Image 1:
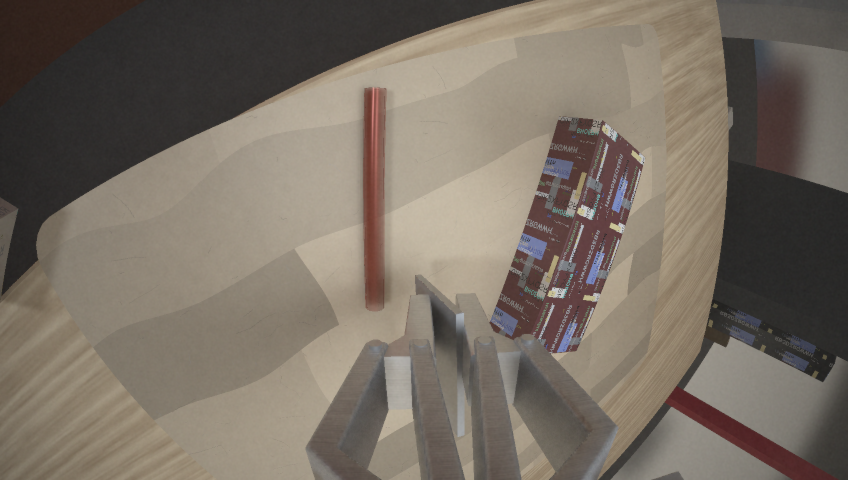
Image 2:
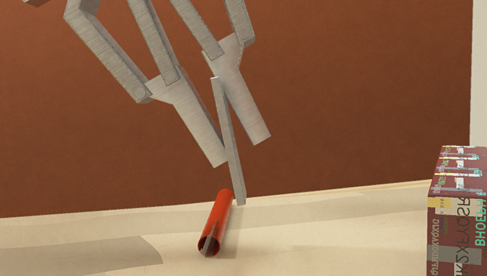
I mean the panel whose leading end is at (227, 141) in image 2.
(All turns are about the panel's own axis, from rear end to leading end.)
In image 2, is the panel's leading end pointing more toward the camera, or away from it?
Toward

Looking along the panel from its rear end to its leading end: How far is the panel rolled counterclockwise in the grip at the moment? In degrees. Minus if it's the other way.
17.3

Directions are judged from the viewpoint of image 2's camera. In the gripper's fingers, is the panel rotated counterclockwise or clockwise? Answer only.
Clockwise

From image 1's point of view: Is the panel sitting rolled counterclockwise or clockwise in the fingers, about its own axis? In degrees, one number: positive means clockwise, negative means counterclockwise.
-17.3

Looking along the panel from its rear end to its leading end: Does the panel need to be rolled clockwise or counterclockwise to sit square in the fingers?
Clockwise
